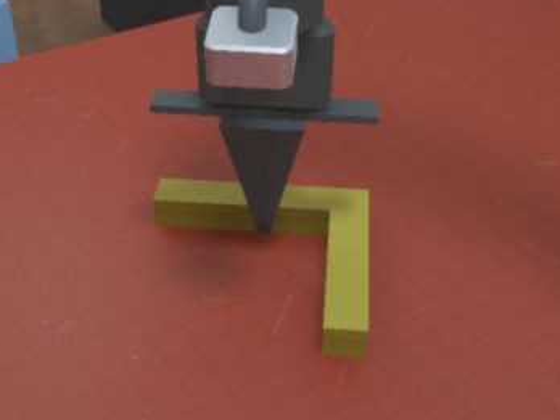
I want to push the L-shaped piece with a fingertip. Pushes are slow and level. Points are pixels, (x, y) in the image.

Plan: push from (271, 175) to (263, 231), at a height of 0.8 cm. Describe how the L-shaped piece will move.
It slides, and turns counterclockwise by about 10° (seen from above).
